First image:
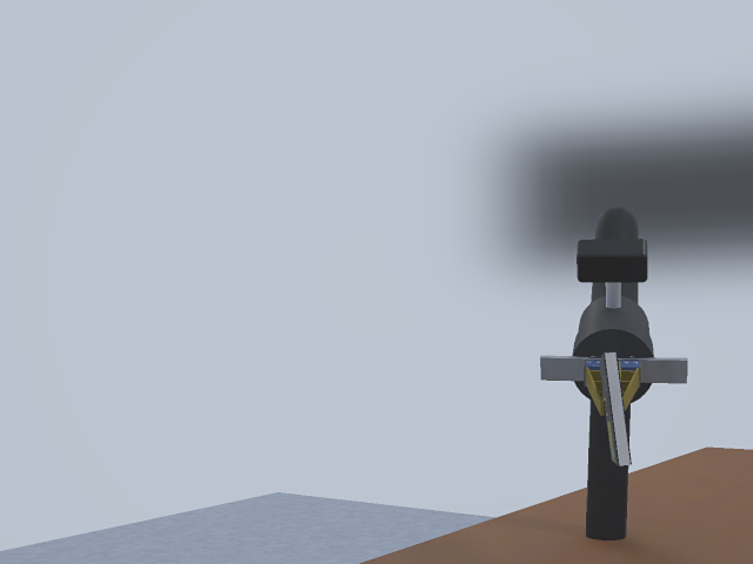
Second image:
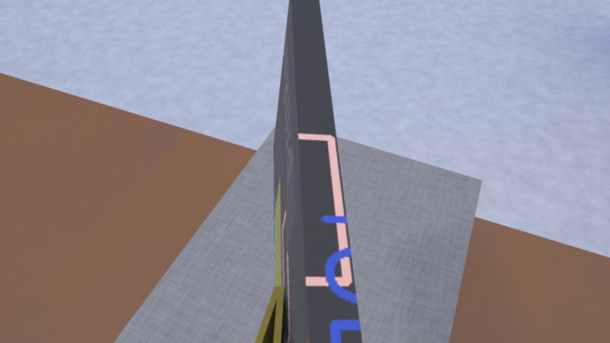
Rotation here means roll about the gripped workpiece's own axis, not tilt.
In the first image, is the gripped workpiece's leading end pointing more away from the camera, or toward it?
Toward

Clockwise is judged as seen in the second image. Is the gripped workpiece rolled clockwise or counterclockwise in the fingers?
Clockwise
